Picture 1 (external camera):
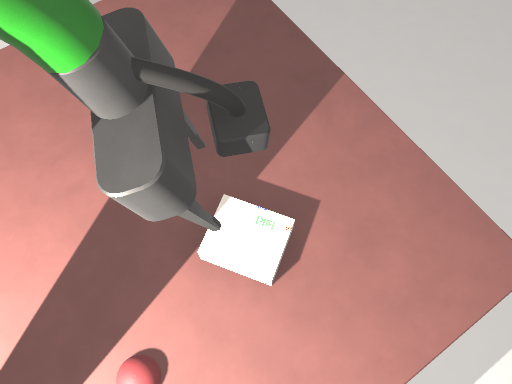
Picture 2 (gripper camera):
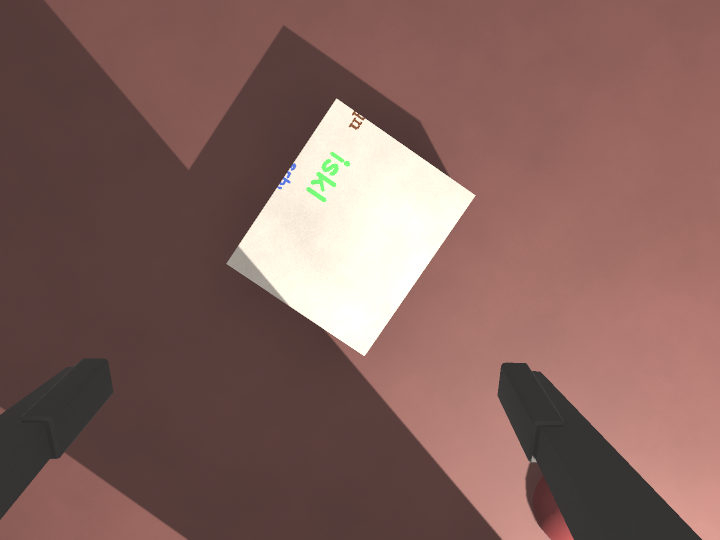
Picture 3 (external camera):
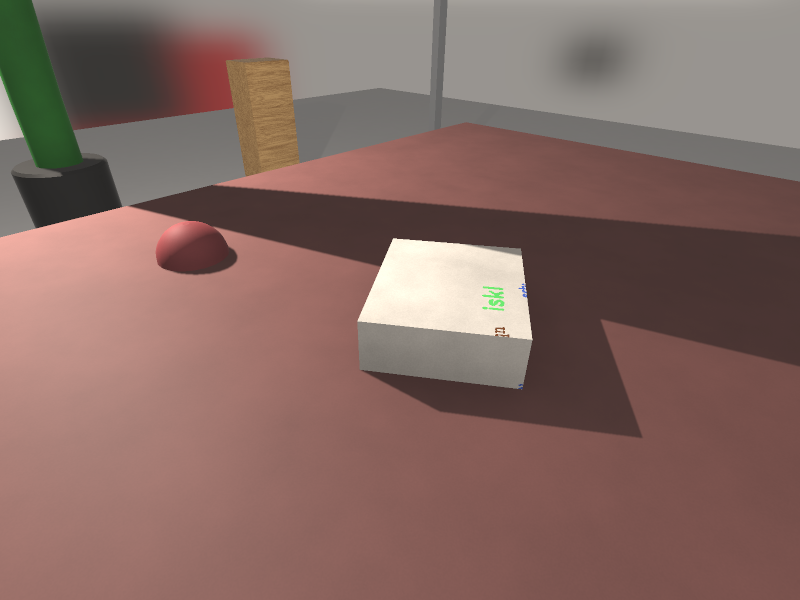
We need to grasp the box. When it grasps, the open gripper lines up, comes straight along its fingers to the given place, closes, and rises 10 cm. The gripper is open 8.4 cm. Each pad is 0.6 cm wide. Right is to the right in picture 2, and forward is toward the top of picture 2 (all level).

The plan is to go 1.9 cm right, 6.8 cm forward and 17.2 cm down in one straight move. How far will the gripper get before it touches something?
About 16.3 cm
